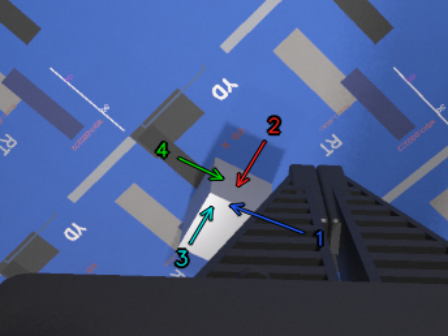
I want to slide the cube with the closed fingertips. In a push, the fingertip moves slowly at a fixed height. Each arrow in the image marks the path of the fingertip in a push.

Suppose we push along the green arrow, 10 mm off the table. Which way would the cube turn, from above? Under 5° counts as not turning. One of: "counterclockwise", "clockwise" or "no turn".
clockwise
